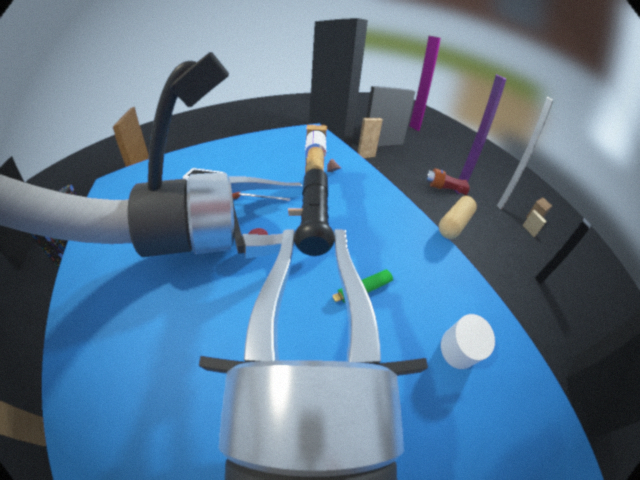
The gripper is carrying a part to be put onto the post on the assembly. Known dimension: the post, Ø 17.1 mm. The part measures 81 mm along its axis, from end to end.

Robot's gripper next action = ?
Shift the part 0.9 mm left and 4.3 mm away from the camera. Then guide it straight on.
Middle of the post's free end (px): (314, 173)
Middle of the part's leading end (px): (315, 178)
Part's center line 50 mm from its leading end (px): (314, 215)
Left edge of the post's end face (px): (307, 173)
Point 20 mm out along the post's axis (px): (314, 185)
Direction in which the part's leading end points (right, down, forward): [0.00, -0.73, 0.68]
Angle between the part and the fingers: 0 degrees
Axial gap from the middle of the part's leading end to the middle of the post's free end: 15.6 mm
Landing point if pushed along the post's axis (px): (316, 169)
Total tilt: 0 degrees
